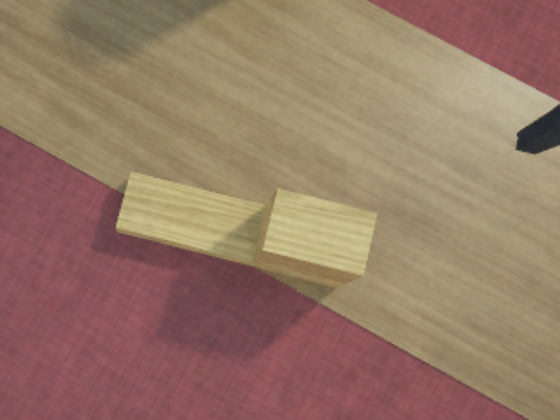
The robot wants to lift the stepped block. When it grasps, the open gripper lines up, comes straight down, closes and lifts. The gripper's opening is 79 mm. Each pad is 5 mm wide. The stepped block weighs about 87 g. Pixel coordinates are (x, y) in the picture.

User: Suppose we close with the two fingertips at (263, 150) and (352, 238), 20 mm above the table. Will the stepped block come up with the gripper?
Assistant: No.
